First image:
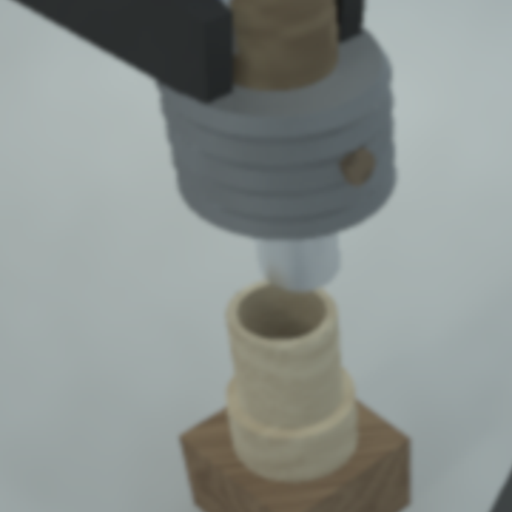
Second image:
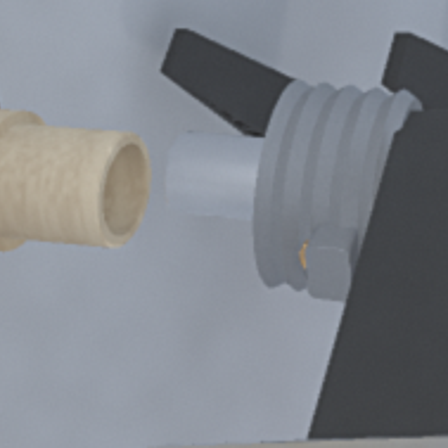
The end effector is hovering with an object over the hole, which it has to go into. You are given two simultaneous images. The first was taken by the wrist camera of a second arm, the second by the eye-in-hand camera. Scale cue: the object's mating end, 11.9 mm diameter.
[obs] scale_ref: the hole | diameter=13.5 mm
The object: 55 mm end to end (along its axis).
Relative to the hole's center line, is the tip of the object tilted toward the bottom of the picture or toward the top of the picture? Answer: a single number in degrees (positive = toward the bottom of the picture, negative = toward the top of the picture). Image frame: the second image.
-1
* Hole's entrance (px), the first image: x=281, y=311
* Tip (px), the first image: x=300, y=267
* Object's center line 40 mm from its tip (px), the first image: x=268, y=11
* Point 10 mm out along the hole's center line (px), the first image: x=276, y=258
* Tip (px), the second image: x=180, y=170
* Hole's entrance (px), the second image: x=126, y=189
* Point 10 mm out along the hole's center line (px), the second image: x=190, y=194
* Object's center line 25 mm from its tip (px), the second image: x=345, y=188
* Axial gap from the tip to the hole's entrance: 8.1 mm
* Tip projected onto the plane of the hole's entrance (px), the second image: x=128, y=166
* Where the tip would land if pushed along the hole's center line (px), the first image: x=304, y=309
